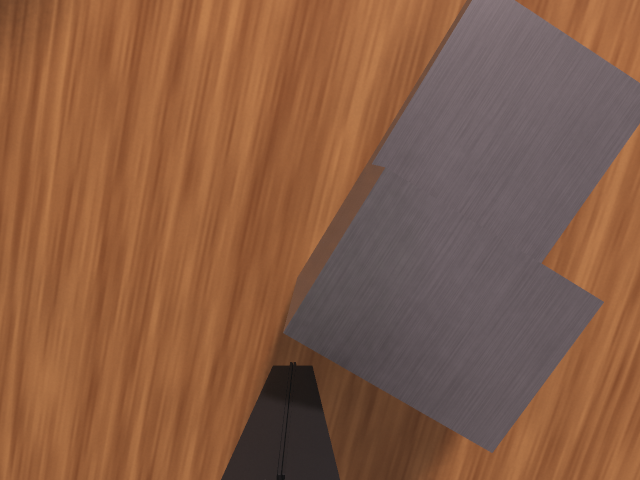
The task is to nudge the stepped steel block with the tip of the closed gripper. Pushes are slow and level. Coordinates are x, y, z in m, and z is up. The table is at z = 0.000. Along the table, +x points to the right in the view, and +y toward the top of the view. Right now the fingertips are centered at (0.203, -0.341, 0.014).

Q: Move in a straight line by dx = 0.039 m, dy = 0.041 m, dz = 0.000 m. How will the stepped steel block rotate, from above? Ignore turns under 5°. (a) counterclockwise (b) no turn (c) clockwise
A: b

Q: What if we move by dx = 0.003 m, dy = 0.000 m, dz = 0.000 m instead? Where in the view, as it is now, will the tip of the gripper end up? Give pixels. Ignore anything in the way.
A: (303, 385)

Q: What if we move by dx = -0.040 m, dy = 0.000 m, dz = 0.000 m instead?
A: (153, 384)
